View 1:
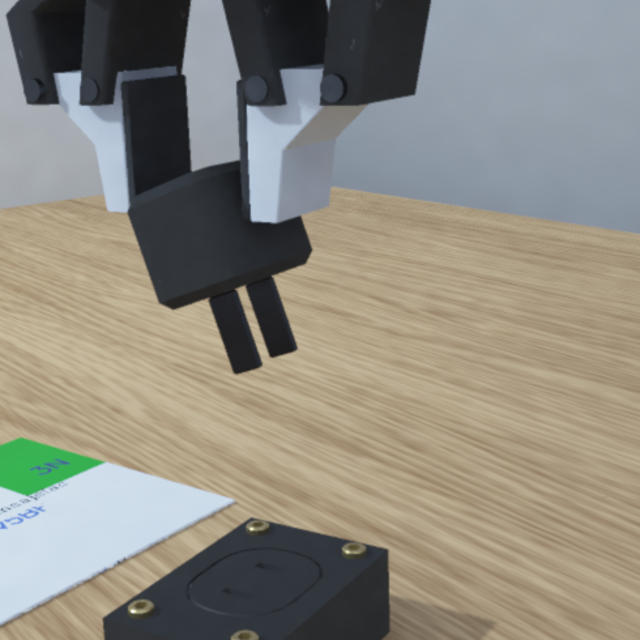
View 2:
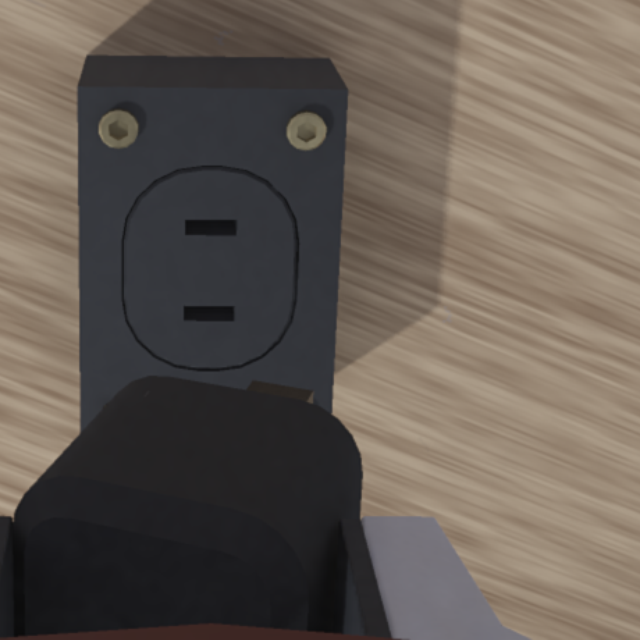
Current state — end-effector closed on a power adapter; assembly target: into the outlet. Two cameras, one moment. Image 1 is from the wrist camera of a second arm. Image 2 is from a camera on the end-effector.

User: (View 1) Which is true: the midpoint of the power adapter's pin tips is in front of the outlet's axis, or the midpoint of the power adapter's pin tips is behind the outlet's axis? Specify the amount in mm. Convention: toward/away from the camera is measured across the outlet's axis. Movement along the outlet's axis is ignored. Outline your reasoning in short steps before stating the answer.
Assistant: View 1: tip at [267, 362], outlet at [255, 580]
View 2: tip at [281, 447], outlet at [210, 270]
Let g be the gap along the axis, d the offset away from view 1's camera, and s the offset to the right in view 1
s ≈ 4.6 mm
In view 1 it looks 41.5 mm out along the axis: 0.89 g + 0.46 d = 41.5
In view 2 it looks 18.5 mm out along the axis: 0.37 g - 0.82 d - 0.44 s = 18.5
Solving: g = 48.3 mm, d = -3.2 mm
=> in front, 3.2 mm

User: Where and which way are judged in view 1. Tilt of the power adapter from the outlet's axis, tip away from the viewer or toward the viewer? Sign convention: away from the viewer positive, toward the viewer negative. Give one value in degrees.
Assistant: -13
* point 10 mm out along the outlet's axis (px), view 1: [252, 536]
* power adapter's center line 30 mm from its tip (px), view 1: [216, 217]
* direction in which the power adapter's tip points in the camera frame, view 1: [0.33, 0.94, 0.03]
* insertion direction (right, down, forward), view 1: [0.05, 0.97, 0.25]
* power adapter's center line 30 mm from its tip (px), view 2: [181, 617]
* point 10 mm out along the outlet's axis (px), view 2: [212, 299]
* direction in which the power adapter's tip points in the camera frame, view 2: [0.33, -0.23, 0.91]
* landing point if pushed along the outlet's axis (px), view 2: [250, 271]
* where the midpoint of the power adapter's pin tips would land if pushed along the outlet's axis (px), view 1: [277, 586]

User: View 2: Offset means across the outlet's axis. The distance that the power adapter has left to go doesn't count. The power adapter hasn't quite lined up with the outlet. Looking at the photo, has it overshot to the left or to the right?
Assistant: It has overshot to the right.

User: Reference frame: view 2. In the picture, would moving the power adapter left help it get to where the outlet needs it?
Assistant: Yes

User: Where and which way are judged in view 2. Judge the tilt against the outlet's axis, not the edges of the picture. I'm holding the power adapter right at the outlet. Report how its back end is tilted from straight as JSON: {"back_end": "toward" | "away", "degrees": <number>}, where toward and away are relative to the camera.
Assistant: {"back_end": "toward", "degrees": 4}

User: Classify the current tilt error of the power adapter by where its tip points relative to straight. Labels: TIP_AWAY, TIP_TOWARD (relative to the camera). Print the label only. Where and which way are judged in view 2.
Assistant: TIP_AWAY
